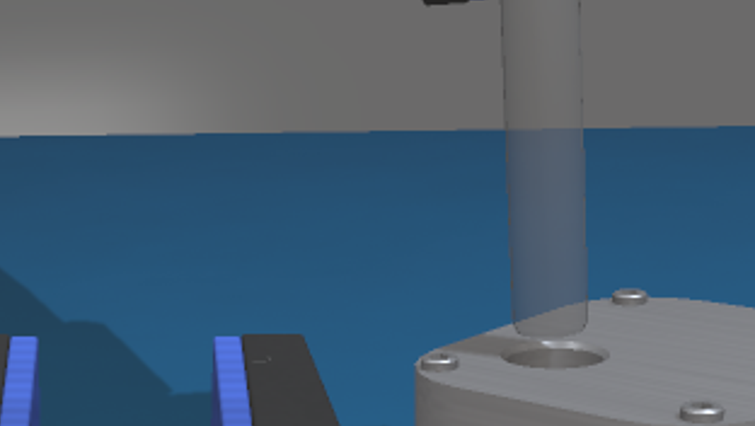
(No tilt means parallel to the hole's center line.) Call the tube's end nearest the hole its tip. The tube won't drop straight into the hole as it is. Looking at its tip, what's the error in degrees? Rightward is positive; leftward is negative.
+2°
